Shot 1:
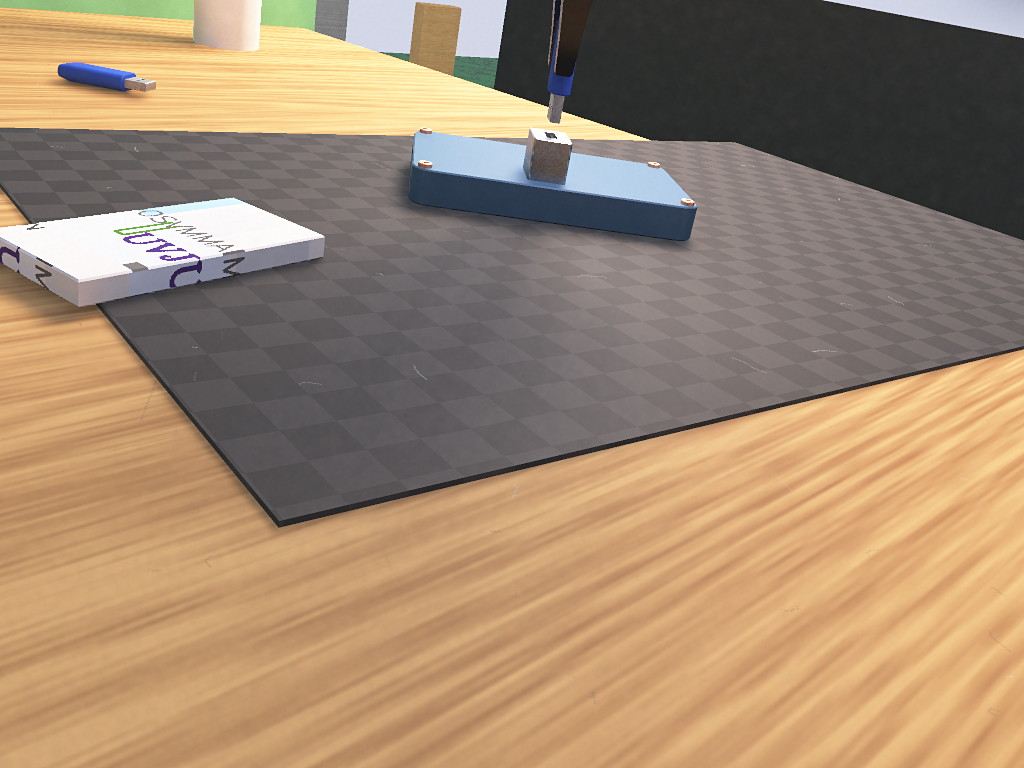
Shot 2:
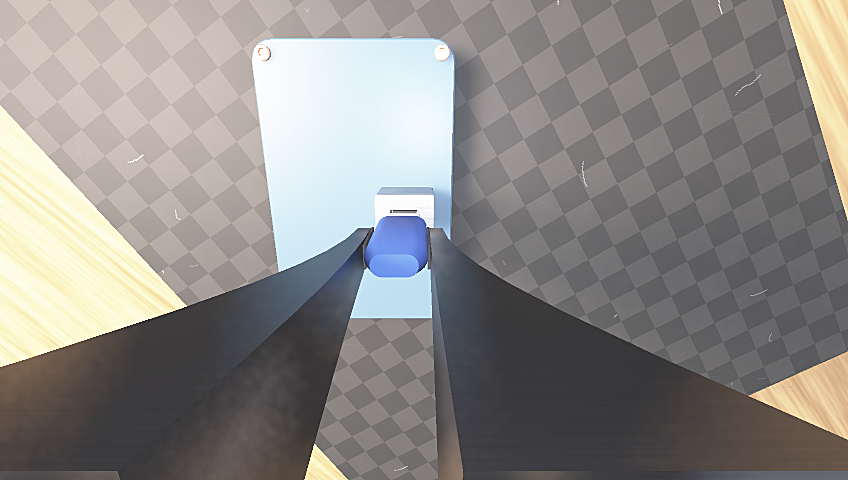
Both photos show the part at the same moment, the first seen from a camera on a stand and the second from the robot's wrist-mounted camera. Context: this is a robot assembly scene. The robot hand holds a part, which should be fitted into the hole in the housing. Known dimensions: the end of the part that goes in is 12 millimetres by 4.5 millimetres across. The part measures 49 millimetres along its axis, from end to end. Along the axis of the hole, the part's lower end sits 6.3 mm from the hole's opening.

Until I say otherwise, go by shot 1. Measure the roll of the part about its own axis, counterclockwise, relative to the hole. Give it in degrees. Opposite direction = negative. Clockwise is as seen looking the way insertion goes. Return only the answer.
0

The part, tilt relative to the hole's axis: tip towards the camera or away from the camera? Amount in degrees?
0 degrees

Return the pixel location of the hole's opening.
(550, 135)

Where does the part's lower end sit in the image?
(553, 120)

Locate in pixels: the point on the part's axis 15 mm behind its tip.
(559, 85)

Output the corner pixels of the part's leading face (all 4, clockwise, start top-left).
(546, 117), (556, 118), (559, 124), (549, 122)

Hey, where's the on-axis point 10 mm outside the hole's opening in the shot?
(554, 112)

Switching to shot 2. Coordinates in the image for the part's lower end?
(403, 219)

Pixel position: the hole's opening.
(404, 215)

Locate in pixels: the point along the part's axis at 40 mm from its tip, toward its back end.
(396, 254)

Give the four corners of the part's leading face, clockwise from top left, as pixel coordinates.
(388, 213), (419, 213), (419, 224), (388, 224)

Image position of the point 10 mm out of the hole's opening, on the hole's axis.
(403, 221)

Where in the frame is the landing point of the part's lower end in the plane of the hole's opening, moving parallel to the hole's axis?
(404, 215)

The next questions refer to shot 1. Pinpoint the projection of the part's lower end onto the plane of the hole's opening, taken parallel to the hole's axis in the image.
(550, 135)

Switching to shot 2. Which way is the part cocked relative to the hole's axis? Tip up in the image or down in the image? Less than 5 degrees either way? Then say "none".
none
